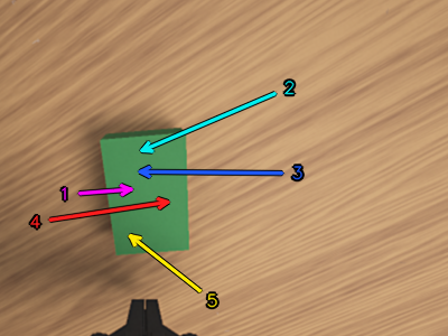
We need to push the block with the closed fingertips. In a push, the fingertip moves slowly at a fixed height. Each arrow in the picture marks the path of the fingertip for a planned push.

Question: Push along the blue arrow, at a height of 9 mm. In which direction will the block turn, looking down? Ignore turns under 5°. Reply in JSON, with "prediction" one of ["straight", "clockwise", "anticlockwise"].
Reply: {"prediction": "anticlockwise"}

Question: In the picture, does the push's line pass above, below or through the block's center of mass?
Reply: Above it

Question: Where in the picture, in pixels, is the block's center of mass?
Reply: [148, 192]

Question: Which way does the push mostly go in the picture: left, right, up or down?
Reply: left

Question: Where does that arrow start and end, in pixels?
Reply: From [281, 173] to [140, 171]
